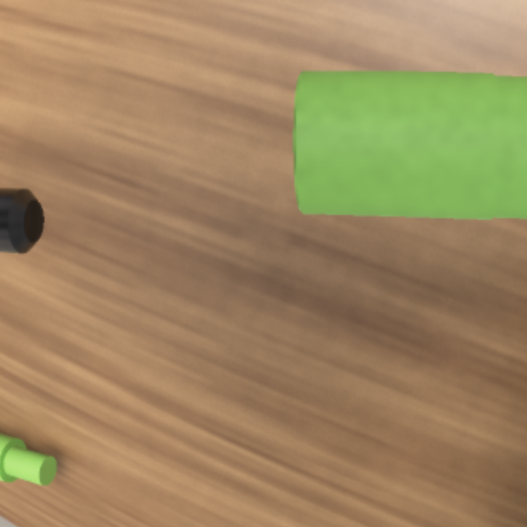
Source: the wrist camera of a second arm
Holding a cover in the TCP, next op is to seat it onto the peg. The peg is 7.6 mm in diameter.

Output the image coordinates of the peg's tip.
(34, 221)

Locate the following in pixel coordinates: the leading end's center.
(301, 142)

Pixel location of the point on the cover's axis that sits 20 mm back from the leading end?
(485, 146)

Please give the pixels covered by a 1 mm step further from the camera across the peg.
4.2

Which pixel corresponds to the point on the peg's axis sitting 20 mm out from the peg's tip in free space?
(203, 228)

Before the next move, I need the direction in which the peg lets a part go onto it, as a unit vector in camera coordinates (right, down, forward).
[-0.95, -0.04, 0.31]

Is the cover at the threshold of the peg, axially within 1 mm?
No

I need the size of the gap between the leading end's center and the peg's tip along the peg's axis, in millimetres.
29 mm

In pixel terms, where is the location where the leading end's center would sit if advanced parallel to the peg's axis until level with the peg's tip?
(56, 142)

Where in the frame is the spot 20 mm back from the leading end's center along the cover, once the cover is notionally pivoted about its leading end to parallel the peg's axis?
(485, 147)

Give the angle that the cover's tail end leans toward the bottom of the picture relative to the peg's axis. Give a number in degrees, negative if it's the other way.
0

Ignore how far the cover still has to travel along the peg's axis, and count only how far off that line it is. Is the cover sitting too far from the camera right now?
Yes

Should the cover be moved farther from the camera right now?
No
